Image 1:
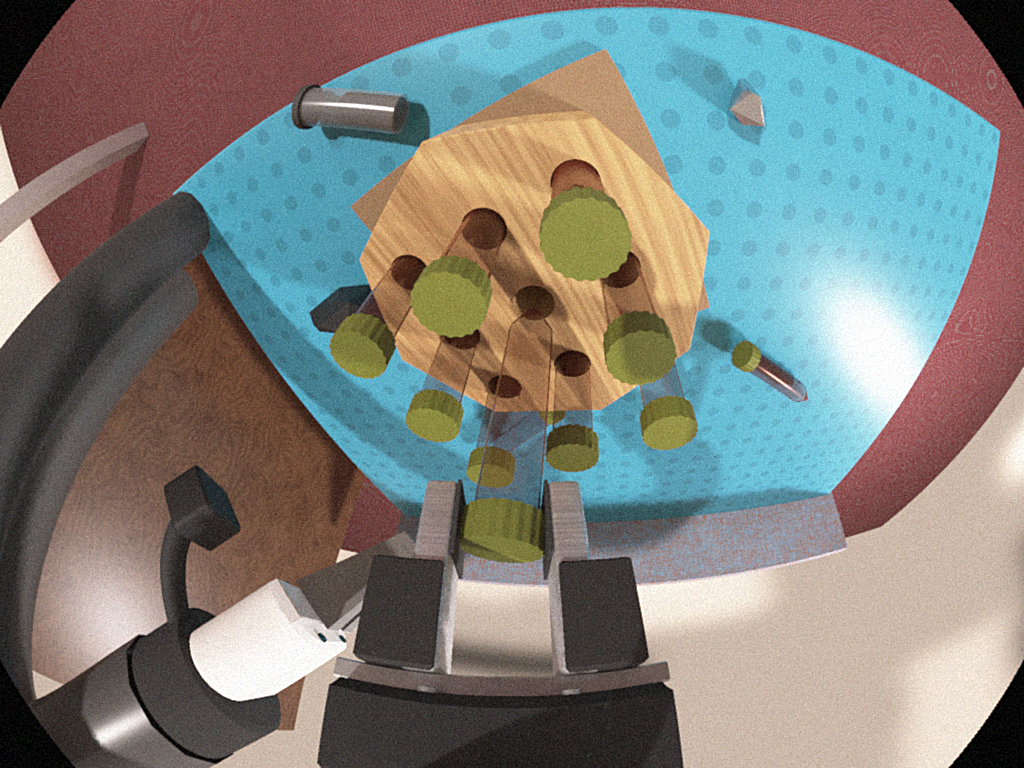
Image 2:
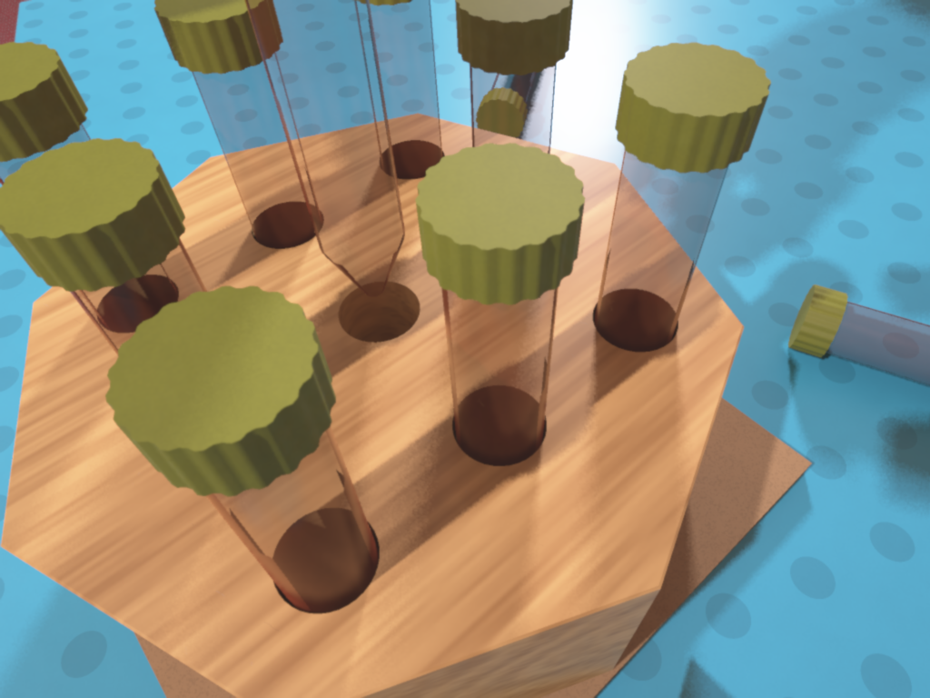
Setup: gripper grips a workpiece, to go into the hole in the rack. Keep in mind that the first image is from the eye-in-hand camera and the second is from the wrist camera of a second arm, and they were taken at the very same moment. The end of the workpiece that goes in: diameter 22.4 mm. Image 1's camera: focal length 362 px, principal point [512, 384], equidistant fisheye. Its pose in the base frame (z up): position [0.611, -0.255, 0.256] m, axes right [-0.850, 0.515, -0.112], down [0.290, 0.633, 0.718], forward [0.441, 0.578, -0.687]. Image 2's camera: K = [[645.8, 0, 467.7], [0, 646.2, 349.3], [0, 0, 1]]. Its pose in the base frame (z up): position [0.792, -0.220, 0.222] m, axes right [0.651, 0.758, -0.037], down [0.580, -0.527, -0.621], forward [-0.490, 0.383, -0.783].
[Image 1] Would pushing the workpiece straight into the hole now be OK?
Yes. It's lined up and straight, so guide it straight in.
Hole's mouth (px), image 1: [533, 303]
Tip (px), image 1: [533, 311]
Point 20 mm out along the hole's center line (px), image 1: [531, 324]
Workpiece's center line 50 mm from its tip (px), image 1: [525, 374]
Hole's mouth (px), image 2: [379, 310]
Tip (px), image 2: [374, 289]
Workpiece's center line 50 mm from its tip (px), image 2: [338, 134]
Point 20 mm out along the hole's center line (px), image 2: [368, 260]
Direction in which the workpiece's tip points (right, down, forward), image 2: [0.04, 0.61, 0.79]
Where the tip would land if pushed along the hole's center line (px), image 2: [378, 309]
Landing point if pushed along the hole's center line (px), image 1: [534, 303]

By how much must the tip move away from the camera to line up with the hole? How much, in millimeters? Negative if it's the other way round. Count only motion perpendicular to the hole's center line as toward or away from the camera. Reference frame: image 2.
0

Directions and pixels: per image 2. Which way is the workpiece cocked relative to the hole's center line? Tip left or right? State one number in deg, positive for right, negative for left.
0
